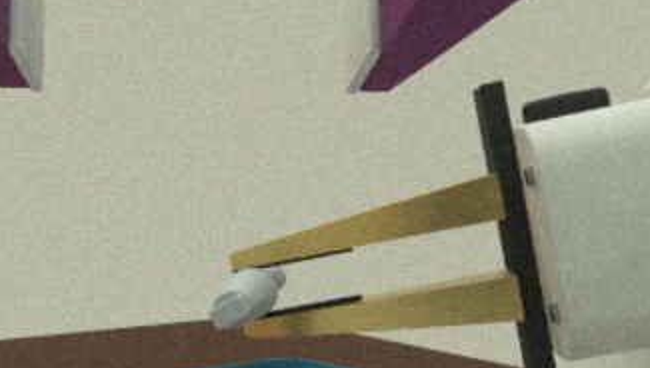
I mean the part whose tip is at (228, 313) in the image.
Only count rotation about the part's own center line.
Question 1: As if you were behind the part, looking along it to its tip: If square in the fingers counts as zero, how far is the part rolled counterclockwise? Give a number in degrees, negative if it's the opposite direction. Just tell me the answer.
-18.4

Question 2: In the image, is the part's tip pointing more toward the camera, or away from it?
Toward

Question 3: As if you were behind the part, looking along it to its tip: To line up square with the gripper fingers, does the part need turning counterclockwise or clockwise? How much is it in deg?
Counterclockwise, 18.4 deg

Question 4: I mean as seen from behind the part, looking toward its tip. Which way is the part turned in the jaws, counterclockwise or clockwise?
Clockwise
